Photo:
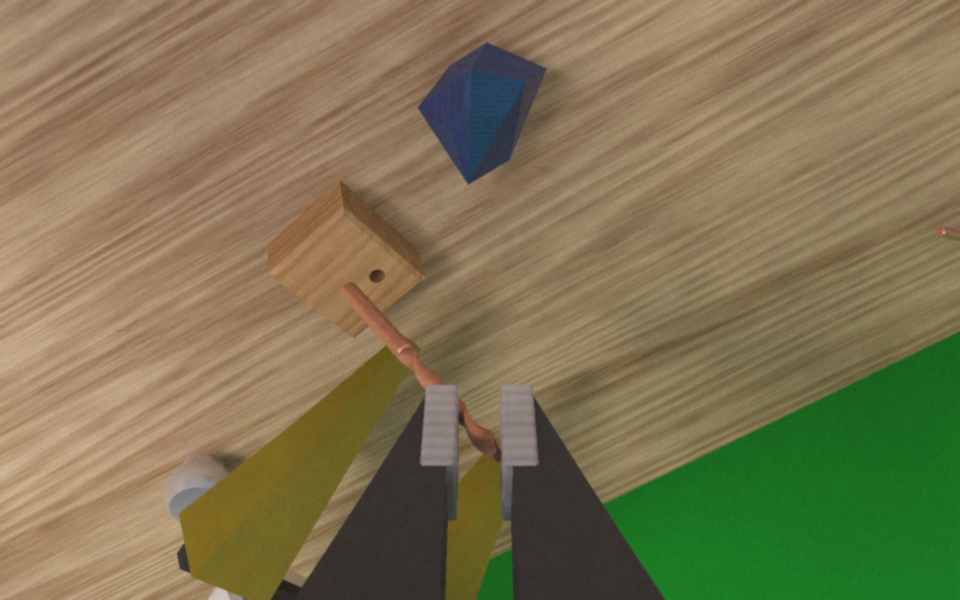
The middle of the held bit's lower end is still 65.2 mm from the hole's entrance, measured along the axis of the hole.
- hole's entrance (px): (377, 276)
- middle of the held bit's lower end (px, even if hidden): (348, 289)
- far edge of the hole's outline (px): (378, 283)
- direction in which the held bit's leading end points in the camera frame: [-0.52, -0.46, 0.72]
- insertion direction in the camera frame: [-0.20, -0.57, 0.80]
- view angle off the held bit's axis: 37°
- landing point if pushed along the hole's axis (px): (332, 166)
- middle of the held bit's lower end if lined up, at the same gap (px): (402, 412)
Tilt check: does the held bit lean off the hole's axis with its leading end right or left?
left
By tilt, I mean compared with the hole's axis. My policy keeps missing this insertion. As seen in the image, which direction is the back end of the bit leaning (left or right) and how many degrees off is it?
Right, 20 degrees
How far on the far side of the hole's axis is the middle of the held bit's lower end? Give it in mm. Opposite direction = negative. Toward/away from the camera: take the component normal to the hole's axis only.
-40.5
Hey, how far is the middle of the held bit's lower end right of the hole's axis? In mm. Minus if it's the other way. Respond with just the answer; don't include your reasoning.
-8.1
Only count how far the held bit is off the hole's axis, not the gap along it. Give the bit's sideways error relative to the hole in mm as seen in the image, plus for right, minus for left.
-8.1 mm
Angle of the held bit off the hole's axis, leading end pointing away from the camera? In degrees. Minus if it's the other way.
1
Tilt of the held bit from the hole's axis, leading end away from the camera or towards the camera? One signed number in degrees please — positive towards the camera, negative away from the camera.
-1
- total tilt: 20°
